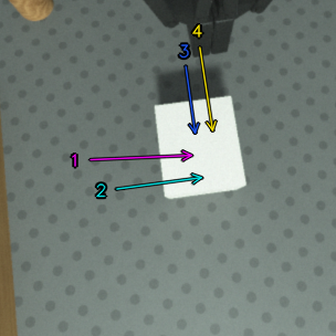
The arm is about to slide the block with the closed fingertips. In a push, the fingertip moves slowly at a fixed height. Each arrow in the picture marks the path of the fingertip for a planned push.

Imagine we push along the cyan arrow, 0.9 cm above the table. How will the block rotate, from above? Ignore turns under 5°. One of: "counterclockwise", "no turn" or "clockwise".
counterclockwise
